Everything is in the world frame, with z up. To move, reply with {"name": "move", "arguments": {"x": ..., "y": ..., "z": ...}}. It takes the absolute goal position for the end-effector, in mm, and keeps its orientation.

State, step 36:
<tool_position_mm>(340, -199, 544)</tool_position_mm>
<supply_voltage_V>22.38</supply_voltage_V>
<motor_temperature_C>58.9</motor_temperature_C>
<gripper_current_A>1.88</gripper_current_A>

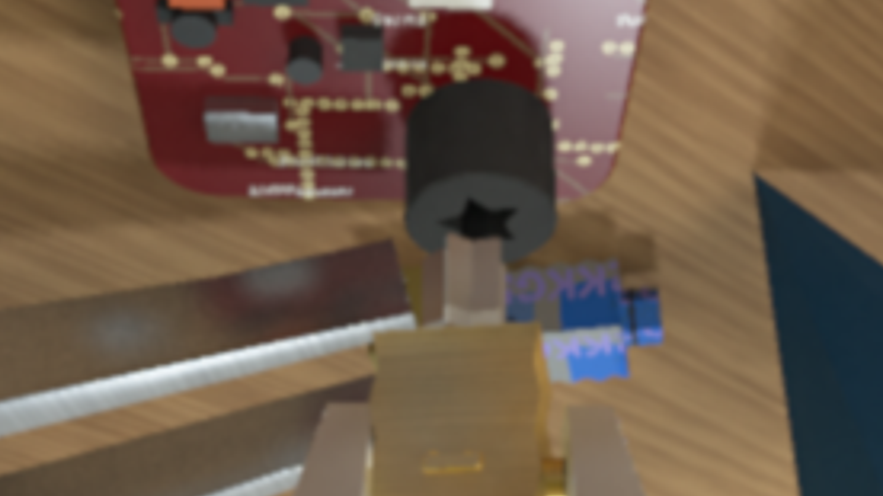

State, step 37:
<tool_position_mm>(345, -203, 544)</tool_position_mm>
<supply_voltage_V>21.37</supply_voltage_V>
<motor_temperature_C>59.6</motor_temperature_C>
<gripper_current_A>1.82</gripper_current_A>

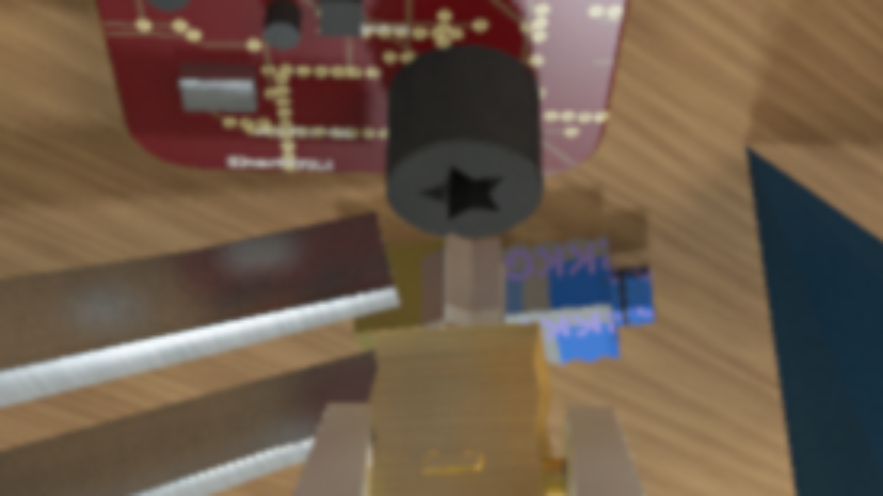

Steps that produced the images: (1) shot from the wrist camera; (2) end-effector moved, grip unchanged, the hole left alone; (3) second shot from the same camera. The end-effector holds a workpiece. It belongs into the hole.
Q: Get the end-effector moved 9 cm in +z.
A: {"name": "move", "arguments": {"x": 345, "y": -203, "z": 634}}
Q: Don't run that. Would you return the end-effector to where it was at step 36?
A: {"name": "move", "arguments": {"x": 340, "y": -199, "z": 544}}
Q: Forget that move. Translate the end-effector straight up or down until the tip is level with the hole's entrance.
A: {"name": "move", "arguments": {"x": 345, "y": -203, "z": 530}}
